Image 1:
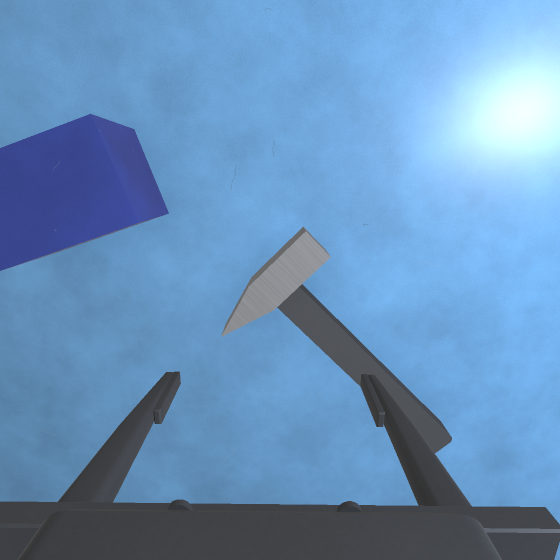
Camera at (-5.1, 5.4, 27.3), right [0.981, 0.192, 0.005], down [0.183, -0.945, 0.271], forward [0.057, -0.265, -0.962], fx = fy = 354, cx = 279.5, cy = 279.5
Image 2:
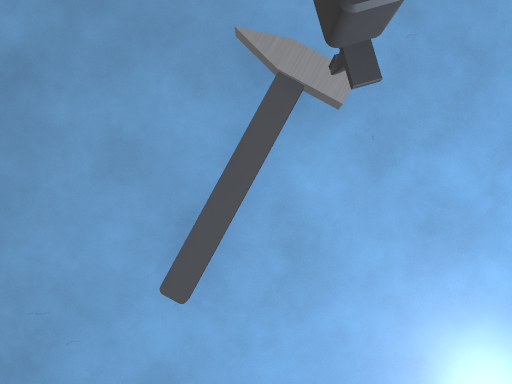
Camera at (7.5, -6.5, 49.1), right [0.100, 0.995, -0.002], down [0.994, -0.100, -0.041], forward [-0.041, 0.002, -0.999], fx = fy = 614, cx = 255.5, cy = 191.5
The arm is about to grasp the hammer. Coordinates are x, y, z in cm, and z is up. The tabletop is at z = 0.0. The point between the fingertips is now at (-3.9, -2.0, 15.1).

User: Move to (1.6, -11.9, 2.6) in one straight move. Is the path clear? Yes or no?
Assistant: Yes

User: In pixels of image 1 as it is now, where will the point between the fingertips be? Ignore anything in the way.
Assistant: (318, 412)

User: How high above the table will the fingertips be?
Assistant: 2.6 cm

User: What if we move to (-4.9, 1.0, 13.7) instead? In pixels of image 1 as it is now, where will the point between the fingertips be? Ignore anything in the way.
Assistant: (263, 290)

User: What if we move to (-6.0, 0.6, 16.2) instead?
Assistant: (223, 318)

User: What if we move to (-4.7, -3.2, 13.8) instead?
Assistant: (248, 382)

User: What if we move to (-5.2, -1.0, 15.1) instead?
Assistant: (242, 350)

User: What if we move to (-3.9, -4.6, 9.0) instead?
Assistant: (264, 360)

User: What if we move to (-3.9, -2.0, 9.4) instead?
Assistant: (272, 322)

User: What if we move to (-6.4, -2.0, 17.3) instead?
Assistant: (195, 402)

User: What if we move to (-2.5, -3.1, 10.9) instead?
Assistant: (296, 357)
